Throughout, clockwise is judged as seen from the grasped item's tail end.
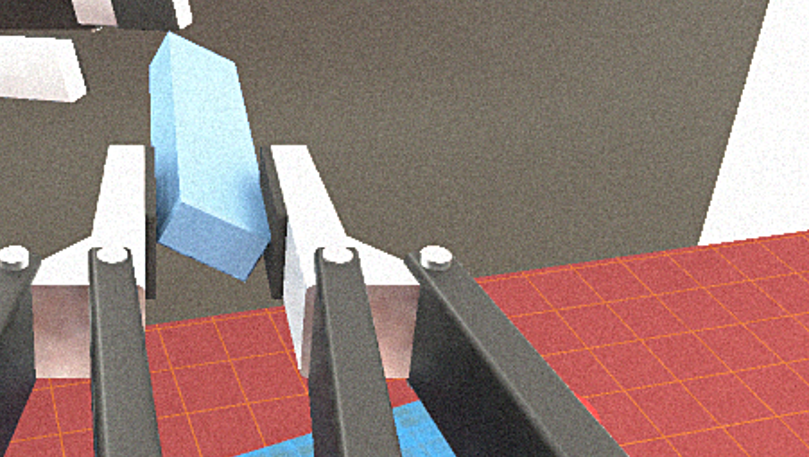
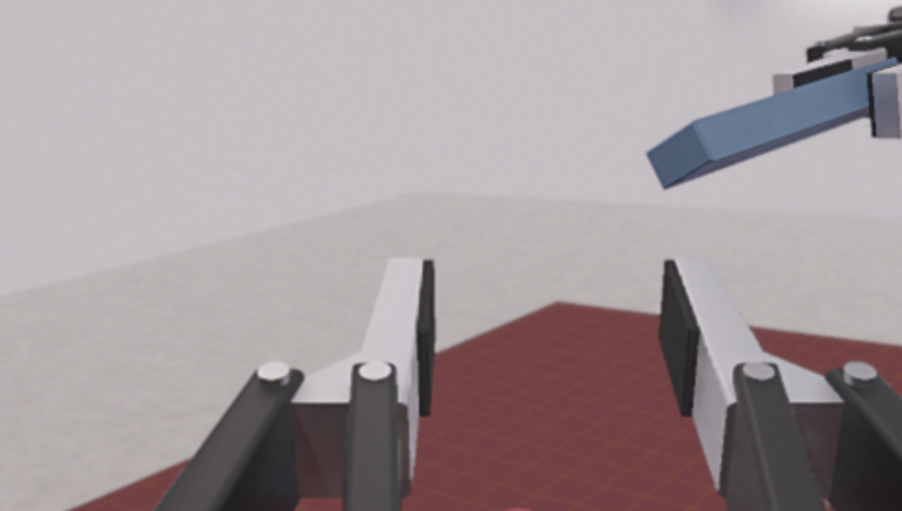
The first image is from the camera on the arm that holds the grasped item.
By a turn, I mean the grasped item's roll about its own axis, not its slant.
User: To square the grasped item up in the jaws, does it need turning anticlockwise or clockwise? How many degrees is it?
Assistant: Anticlockwise, 27 deg

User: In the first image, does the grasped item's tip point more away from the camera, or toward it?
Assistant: Away

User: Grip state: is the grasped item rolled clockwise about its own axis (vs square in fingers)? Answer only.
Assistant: Yes
